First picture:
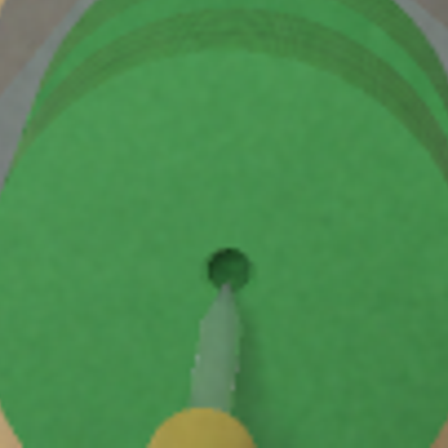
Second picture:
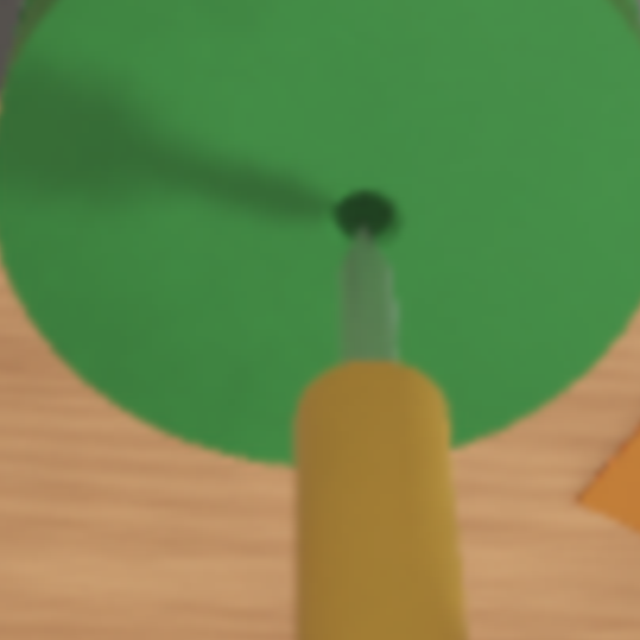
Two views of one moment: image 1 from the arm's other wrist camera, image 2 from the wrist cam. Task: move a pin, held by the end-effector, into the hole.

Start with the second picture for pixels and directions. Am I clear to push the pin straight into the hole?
Yes. It's lined up and straight, so slide it straight in.

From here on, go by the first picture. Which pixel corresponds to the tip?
(227, 285)

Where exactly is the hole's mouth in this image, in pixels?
(228, 275)

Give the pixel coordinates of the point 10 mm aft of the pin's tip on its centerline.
(213, 380)

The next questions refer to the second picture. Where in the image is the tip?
(362, 229)

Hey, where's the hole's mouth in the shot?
(363, 220)

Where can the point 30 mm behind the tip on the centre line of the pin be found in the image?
(379, 586)

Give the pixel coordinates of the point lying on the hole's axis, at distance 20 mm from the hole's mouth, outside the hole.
(371, 436)

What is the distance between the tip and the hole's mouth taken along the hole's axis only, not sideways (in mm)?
1.1 mm

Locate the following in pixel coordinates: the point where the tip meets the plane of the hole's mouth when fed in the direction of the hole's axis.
(362, 220)

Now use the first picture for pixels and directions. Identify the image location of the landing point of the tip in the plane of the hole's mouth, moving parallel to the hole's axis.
(228, 276)
